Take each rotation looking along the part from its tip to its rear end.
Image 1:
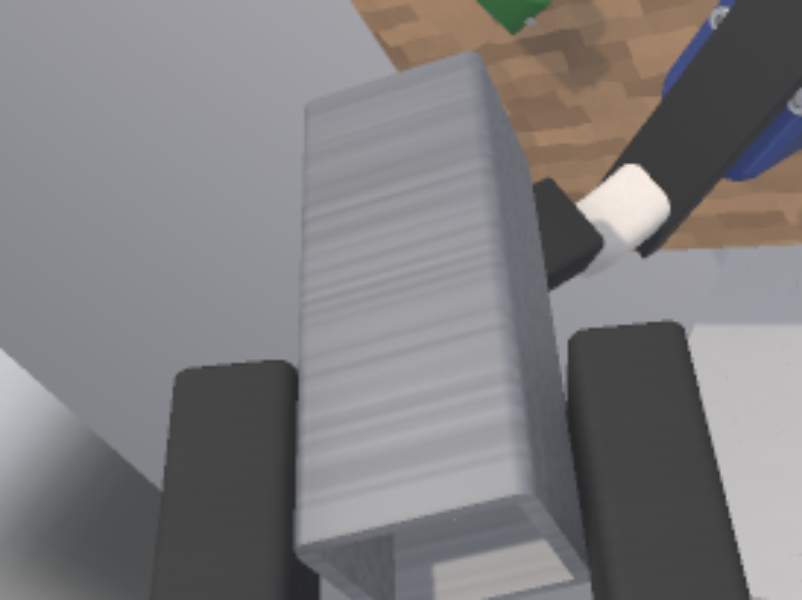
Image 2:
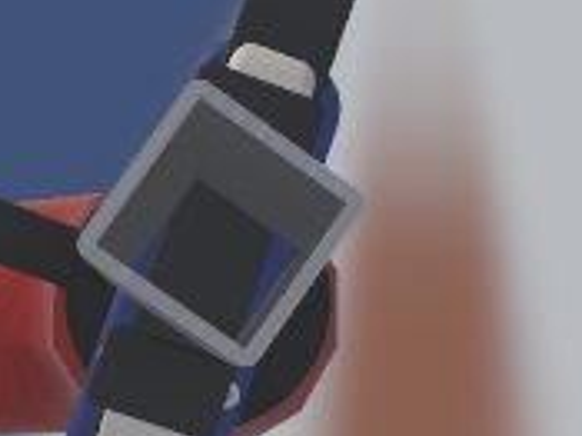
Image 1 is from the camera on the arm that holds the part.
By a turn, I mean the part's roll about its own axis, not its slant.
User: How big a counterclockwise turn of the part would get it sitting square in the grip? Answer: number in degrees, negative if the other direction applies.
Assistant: +16
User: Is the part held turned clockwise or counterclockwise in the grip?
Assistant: clockwise
